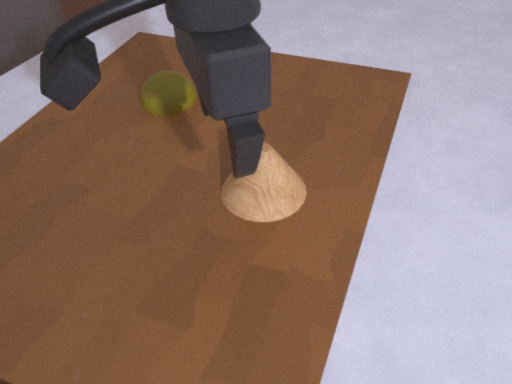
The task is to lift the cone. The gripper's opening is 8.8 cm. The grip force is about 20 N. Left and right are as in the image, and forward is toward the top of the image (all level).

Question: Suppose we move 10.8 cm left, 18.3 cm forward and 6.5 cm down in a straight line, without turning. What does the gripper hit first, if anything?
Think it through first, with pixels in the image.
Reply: Path of the gripper's tip: (226, 141) to (151, 96)
Height above the table: 6.8 cm to 0.3 cm
After 13.6 cm, a finger hits the dome at (170, 85).
Answer: The dome
